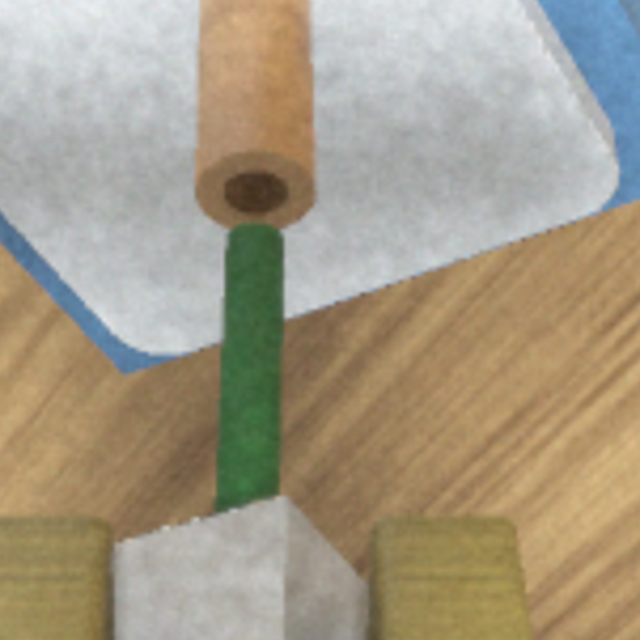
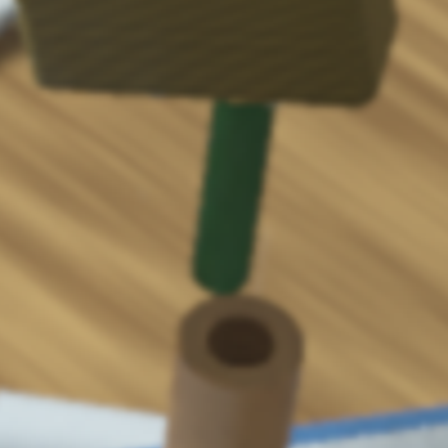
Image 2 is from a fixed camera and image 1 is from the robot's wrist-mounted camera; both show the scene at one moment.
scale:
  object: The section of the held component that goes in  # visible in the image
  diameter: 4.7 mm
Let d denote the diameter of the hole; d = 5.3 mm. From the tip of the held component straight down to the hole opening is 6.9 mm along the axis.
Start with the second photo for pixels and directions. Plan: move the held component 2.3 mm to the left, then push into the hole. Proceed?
Not yet. That move goes the wrong way. Move the held component 2.3 mm to the right. Then slide it straight in.
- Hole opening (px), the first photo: (256, 196)
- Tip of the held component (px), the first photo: (255, 241)
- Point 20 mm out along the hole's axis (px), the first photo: (257, 389)
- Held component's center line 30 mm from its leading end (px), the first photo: (245, 565)
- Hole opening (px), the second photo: (241, 338)
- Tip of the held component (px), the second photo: (220, 272)
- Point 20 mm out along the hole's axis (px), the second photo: (266, 158)
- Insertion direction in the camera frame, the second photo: [-0.06, 0.74, 0.67]
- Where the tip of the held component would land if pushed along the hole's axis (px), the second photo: (212, 332)
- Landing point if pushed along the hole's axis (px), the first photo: (255, 177)
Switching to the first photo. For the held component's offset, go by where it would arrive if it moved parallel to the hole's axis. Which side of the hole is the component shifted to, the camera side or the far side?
The camera side, 2.3 mm.
